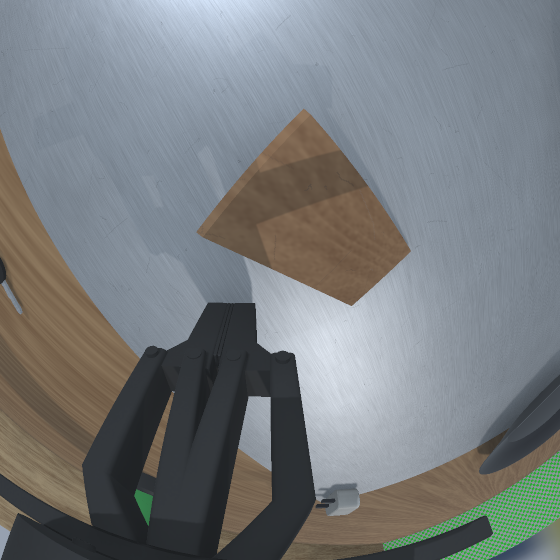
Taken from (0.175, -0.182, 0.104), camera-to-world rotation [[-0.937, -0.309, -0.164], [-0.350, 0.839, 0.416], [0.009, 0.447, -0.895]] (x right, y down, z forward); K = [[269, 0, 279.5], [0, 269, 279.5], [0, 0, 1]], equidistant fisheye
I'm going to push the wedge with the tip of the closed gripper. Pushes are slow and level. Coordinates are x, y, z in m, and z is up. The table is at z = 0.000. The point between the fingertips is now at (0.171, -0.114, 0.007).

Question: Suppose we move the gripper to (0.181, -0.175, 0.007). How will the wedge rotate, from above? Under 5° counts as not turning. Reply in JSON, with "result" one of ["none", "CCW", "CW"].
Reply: {"result": "CW"}

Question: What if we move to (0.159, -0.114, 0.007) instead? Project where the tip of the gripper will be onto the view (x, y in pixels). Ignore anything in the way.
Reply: (257, 323)

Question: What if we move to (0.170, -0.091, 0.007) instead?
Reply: (222, 351)
